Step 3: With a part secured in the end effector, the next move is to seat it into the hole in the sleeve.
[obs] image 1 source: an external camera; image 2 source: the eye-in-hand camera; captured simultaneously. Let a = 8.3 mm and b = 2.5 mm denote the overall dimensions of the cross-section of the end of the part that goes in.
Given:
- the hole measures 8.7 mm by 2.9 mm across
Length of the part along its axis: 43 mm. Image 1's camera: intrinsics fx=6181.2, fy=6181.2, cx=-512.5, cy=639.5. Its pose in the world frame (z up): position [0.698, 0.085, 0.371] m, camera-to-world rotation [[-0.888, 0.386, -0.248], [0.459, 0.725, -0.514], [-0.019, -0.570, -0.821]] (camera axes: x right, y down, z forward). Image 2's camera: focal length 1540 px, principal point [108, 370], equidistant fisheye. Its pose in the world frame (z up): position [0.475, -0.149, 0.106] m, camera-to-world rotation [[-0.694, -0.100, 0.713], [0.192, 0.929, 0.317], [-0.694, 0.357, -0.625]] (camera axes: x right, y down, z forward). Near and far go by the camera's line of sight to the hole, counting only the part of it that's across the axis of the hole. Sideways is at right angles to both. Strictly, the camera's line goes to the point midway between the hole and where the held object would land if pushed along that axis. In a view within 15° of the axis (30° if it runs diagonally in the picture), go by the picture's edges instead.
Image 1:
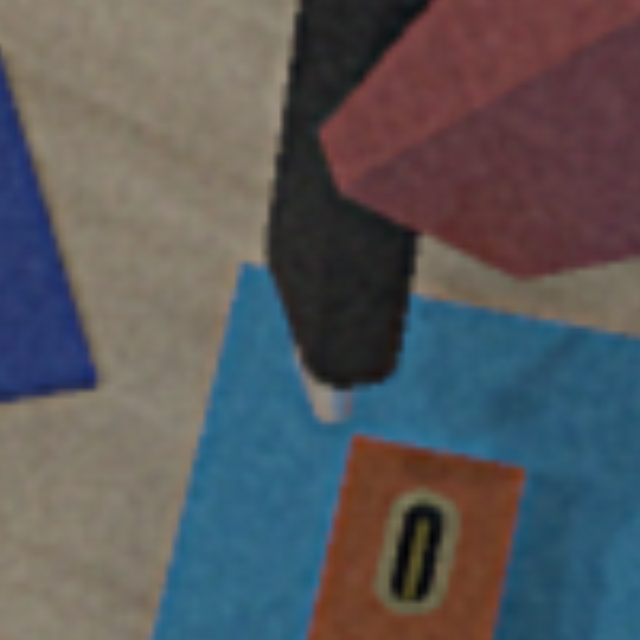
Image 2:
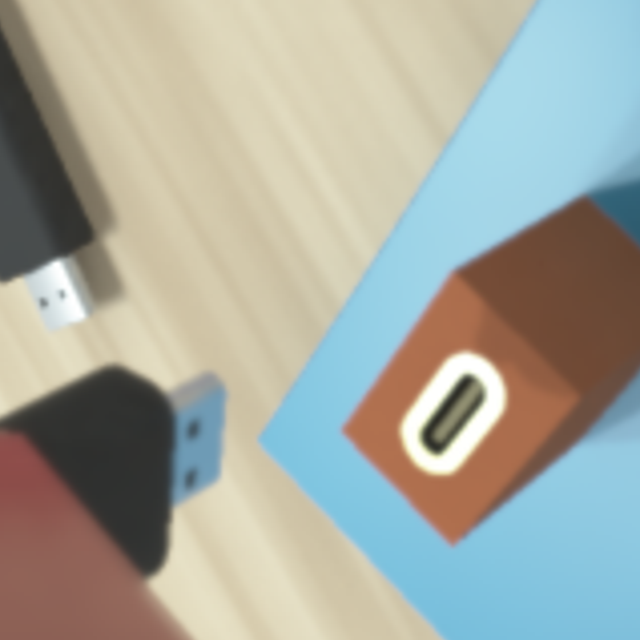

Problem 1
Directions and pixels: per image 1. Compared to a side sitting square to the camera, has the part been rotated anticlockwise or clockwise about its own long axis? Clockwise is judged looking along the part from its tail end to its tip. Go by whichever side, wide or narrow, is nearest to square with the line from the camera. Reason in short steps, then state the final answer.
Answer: Across its tip, its midline runs from [302, 380] to [338, 374]
Square to the camera, that would run from [301, 374] to [339, 379]
So it's rolled about 22° anticlockwise
So: Anticlockwise

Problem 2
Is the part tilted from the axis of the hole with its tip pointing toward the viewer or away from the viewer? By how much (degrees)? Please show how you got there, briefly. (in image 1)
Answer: If it were straight, the part would be seen about 38° from end-on
It's seen about 39° from end-on
Its tail end leans 39 - 38 = 1° away from the viewer, so its tip points toward the viewer
So: Toward, 1°

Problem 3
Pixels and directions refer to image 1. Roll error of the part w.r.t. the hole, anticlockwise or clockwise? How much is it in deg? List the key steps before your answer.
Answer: Across its tip, its midline runs from [302, 380] to [338, 374]
Matched to the hole, that would run from [302, 373] to [339, 380]
So it's rolled about 26° anticlockwise
So: Anticlockwise, 26°

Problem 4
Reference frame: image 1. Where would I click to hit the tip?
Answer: [320, 377]

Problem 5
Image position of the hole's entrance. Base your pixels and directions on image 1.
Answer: [417, 552]

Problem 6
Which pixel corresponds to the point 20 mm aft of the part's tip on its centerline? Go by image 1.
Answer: [350, 181]

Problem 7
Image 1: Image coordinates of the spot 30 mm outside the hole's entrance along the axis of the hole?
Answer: [466, 282]

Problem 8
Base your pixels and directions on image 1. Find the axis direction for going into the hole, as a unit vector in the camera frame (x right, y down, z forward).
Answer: [0.02, 0.57, 0.82]

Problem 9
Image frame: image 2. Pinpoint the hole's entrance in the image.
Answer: [452, 415]

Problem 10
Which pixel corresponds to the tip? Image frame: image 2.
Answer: [211, 427]

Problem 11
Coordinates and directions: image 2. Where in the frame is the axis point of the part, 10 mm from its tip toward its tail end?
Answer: [102, 488]

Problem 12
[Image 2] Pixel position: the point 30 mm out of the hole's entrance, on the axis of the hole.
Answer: [164, 613]

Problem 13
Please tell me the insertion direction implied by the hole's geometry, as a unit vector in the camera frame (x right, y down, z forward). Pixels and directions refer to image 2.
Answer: [0.69, -0.36, 0.63]

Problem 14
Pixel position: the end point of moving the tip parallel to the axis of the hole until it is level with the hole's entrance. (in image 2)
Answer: [370, 333]

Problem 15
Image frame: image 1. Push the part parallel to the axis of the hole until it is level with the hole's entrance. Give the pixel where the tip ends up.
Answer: [297, 530]
